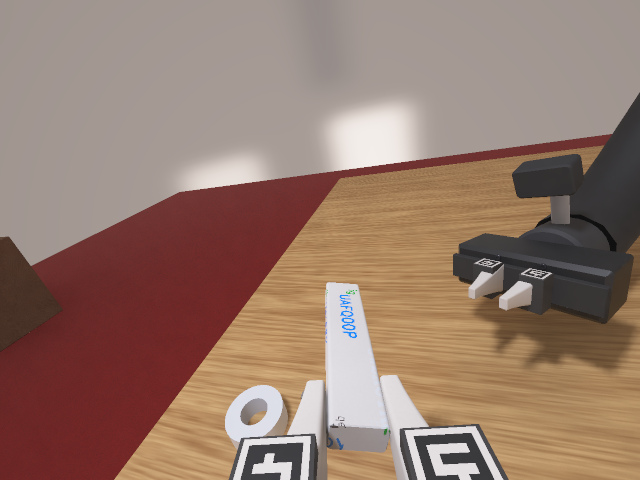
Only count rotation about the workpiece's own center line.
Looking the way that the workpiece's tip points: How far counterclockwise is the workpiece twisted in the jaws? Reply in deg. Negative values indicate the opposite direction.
-11
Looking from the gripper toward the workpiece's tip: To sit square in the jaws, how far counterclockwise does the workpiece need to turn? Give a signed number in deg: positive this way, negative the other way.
+11
